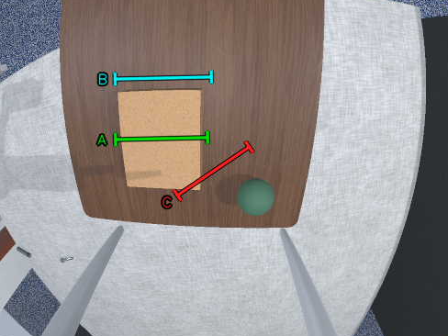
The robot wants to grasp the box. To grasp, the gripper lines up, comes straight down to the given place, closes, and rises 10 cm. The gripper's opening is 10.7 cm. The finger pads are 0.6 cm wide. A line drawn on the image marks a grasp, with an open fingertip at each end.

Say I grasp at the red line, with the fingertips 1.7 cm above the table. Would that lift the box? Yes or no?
No
